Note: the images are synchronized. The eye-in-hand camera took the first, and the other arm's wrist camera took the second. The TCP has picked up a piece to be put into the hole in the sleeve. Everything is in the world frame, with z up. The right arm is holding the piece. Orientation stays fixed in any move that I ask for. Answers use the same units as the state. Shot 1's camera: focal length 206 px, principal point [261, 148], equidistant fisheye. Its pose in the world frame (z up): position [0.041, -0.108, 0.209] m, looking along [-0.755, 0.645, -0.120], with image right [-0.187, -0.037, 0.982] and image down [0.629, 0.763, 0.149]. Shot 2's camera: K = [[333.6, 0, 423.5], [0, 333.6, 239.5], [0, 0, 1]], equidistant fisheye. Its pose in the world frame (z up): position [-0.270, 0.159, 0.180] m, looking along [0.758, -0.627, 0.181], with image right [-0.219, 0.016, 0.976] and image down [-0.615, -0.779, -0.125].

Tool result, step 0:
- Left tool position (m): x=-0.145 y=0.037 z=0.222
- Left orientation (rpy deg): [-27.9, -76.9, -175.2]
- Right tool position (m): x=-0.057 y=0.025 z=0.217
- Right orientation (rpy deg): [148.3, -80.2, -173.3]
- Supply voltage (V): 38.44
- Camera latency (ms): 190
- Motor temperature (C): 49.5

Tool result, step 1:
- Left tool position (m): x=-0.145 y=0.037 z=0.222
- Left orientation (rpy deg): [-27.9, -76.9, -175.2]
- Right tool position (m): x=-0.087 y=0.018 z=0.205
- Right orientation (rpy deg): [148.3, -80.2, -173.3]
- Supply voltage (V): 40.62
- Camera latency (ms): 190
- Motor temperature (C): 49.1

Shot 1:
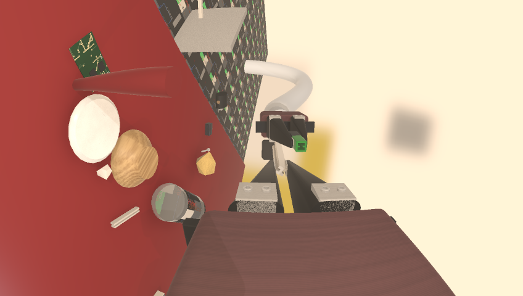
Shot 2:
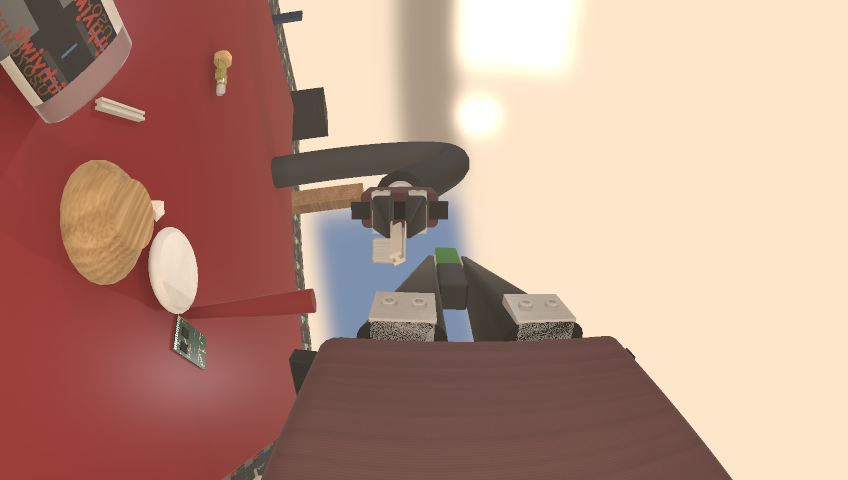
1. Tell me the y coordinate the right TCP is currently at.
0.018 m

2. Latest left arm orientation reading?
[-27.9, -76.9, -175.2]

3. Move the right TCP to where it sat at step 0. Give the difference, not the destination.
x=0.030 y=0.007 z=0.012
